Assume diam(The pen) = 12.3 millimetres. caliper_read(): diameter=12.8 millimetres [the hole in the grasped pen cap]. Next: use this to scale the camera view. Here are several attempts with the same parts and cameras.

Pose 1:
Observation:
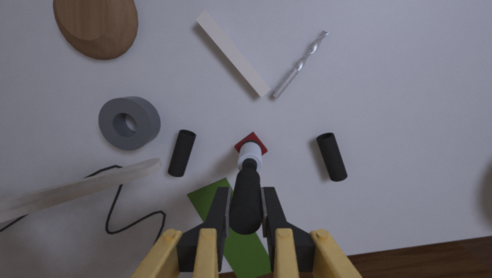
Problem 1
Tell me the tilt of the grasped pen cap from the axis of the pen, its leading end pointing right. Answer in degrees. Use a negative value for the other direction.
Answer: 0
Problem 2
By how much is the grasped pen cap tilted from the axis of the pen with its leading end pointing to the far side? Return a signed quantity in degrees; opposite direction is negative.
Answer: 0
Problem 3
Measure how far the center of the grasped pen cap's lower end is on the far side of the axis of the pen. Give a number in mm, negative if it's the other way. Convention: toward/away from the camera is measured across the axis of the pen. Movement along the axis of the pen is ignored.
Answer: 0
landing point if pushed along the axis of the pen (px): (248,172)
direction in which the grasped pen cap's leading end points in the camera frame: [0.05, -0.27, 0.96]
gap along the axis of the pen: 10 mm

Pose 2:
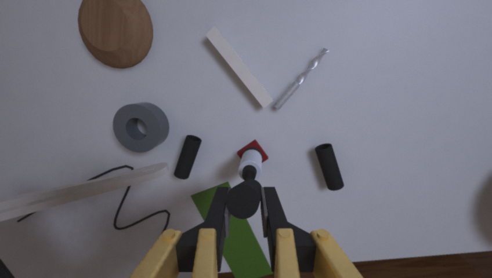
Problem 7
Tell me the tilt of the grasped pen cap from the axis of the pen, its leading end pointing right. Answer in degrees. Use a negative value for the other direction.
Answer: 5
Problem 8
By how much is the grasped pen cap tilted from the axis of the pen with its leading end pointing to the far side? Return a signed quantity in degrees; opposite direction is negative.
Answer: 22
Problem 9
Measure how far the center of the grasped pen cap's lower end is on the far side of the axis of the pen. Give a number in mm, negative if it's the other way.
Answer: -1
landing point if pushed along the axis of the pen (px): (252,177)
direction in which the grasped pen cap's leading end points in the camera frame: [0.11, 0.13, 0.99]
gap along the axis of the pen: 20 mm

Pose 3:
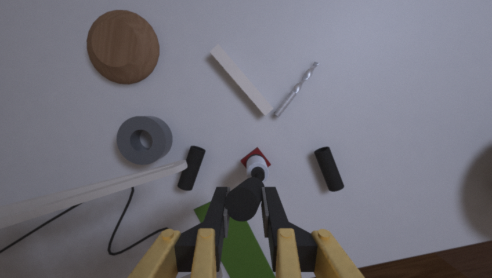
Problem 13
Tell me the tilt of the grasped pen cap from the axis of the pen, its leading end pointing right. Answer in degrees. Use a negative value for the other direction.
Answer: 8
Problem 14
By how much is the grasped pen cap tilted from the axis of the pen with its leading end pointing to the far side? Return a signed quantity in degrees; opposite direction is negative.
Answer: 12
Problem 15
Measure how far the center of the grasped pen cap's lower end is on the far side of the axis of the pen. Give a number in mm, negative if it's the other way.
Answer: -1
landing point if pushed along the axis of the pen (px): (252,177)
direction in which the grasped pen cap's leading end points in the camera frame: [0.16, 0.07, 0.98]
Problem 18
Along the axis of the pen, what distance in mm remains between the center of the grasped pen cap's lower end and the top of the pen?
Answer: Unclear at this size: roughly 23 to 41 mm. A closer look would settle it.

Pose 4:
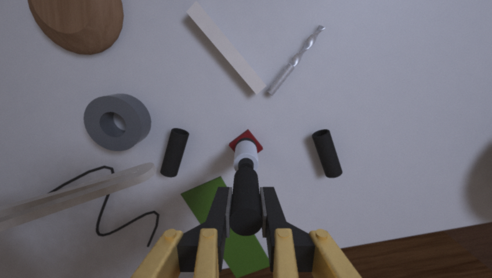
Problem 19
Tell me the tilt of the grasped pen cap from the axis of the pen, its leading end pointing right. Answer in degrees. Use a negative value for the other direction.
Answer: 0
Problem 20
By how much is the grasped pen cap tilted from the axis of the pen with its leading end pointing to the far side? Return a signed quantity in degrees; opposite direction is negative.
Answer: 0
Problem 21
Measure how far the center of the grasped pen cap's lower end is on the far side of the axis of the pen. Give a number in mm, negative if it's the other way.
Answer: 0
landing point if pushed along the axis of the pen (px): (245,173)
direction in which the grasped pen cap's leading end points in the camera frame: [0.00, -0.31, 0.95]
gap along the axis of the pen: 6 mm

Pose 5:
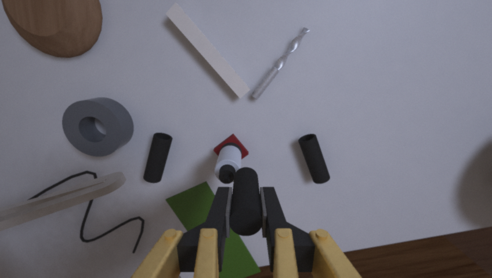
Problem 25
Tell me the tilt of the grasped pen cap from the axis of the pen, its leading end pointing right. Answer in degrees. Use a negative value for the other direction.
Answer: 0
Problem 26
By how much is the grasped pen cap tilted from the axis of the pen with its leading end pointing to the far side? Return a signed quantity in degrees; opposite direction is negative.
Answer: 0
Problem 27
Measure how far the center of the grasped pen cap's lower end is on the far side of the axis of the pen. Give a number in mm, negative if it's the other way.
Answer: -4
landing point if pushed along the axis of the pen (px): (245,177)
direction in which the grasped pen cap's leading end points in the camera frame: [0.00, -0.31, 0.95]
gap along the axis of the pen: 0 mm

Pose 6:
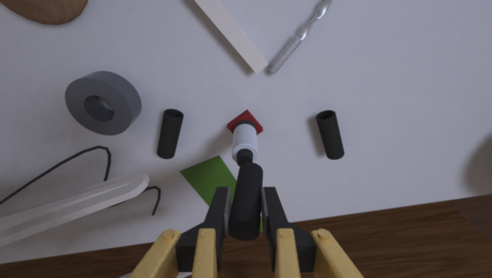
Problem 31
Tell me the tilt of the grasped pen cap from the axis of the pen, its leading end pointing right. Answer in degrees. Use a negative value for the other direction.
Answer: 6
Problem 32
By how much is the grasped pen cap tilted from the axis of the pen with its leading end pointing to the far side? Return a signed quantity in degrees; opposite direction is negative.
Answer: 0
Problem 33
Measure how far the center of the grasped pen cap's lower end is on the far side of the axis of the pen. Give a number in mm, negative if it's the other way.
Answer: 1
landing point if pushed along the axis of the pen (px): (250,168)
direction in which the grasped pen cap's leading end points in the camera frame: [0.11, -0.53, 0.84]
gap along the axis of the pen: 3 mm

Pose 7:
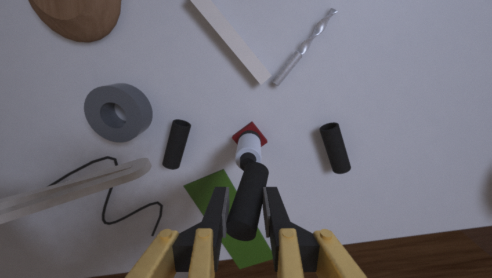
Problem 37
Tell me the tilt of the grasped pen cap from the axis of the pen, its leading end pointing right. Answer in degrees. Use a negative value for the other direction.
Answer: 10
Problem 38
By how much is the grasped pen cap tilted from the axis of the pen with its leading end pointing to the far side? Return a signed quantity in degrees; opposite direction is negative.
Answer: -13
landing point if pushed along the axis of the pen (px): (256,169)
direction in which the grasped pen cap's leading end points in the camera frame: [0.23, -0.55, 0.80]
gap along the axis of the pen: 2 mm
